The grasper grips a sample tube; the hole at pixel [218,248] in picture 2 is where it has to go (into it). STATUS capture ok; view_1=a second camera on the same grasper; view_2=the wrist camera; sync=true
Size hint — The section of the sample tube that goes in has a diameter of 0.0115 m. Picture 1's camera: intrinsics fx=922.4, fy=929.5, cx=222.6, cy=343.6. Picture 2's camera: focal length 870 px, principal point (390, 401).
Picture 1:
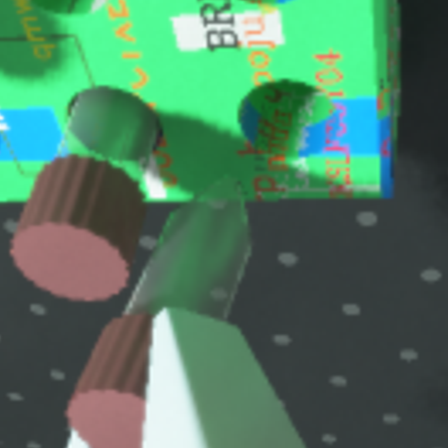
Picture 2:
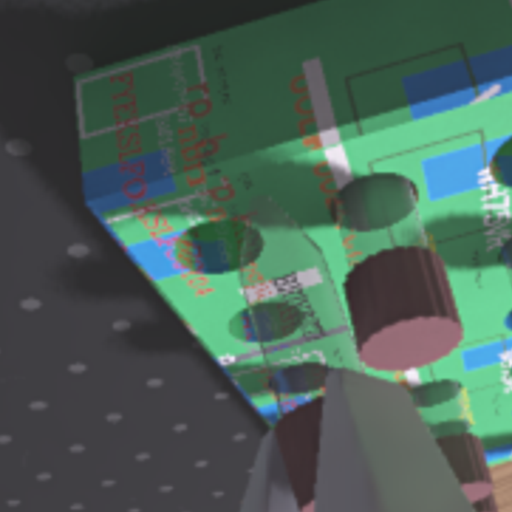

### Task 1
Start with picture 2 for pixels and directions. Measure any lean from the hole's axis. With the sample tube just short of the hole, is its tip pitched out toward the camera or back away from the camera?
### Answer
Out toward the camera
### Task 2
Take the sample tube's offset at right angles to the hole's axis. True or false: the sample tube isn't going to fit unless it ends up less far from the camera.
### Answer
False
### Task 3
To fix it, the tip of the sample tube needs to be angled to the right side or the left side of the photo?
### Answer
It needs to be angled to the right side.
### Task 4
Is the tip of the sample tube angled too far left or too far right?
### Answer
Too far left
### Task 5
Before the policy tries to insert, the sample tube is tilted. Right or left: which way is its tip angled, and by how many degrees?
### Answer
Left, 7 degrees
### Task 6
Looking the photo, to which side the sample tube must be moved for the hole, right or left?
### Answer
Left
